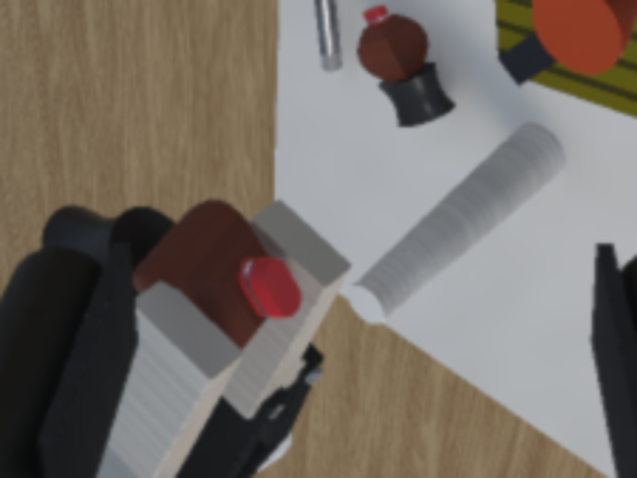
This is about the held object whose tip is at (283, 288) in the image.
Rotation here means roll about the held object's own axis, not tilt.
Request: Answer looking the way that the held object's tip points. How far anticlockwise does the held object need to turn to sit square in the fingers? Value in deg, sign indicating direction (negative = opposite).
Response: +14

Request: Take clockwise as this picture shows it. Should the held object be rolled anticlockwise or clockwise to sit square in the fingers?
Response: clockwise

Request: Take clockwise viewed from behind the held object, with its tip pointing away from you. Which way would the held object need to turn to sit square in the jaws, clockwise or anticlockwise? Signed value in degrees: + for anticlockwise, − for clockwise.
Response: +14

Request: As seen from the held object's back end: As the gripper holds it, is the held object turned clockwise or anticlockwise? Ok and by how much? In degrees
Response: 14° clockwise
